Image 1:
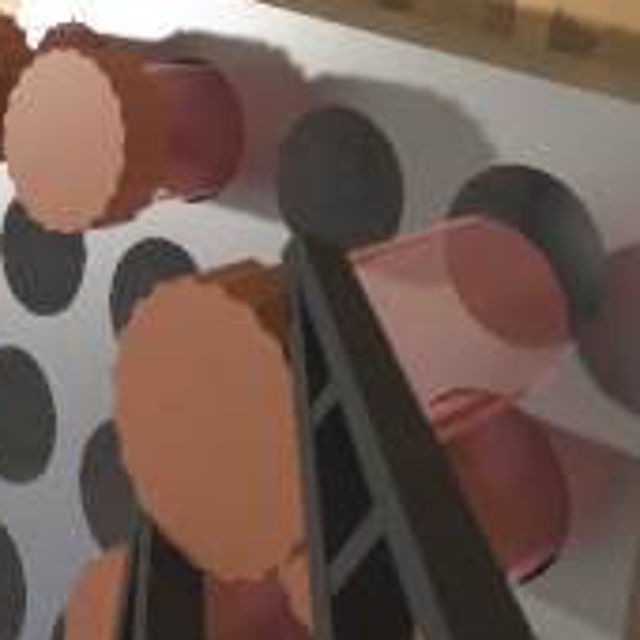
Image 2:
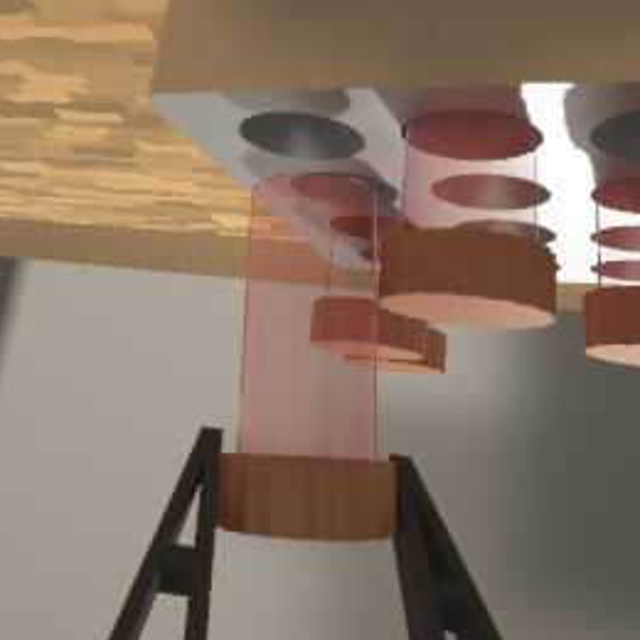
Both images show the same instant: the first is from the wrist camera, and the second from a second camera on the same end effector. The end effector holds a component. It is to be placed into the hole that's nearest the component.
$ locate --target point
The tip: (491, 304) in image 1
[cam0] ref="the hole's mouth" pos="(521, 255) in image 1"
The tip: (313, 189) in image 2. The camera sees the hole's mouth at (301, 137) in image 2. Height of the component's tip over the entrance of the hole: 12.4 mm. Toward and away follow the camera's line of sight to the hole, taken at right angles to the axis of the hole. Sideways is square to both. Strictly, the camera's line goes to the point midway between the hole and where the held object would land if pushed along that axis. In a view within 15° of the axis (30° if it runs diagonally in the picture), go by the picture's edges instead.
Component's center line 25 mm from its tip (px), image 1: (393, 345)
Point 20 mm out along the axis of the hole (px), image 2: (289, 227)
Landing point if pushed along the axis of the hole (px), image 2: (319, 133)
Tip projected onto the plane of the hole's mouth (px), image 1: (529, 291)

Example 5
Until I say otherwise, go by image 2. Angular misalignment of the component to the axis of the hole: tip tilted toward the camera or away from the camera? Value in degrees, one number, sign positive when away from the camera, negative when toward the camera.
0

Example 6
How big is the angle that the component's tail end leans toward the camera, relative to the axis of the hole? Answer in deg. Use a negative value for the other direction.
0
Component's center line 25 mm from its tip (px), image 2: (310, 314)

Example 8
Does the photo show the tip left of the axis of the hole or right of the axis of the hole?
Right

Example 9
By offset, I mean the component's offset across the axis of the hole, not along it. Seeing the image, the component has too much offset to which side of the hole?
The right

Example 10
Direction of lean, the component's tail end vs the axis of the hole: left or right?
Right

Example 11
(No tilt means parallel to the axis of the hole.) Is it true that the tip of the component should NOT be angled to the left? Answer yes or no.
yes
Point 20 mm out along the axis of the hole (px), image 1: (457, 272)

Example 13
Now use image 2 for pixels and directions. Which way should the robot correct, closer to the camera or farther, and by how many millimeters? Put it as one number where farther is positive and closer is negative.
+4 mm
